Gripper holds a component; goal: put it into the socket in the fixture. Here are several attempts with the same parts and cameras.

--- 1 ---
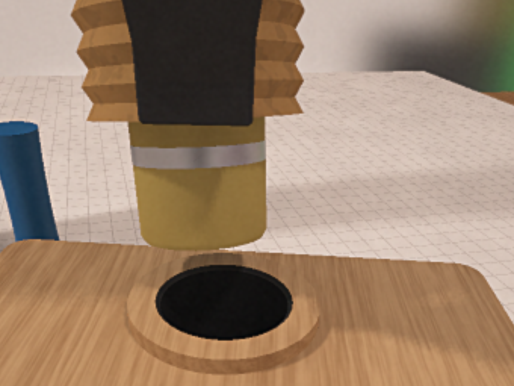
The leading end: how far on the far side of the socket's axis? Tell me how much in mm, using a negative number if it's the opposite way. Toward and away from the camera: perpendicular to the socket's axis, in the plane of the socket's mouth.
+10
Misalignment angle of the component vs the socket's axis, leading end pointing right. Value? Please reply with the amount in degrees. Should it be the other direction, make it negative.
+3
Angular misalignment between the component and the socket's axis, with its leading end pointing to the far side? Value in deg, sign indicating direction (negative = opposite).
-13
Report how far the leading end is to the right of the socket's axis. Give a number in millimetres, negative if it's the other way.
-4

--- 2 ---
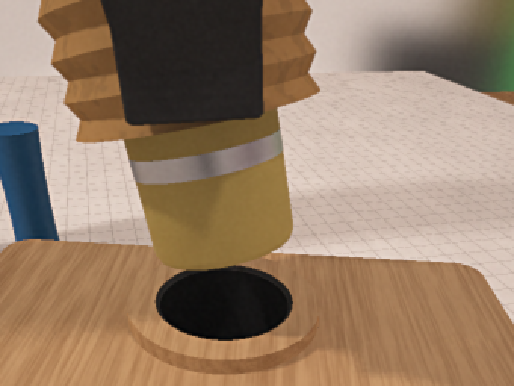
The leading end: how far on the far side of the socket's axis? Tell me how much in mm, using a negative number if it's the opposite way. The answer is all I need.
-2
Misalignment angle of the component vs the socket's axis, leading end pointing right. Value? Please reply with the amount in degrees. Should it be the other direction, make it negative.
+12
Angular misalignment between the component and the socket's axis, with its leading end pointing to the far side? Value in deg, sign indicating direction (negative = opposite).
-8
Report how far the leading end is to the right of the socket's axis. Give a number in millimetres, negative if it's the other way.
0
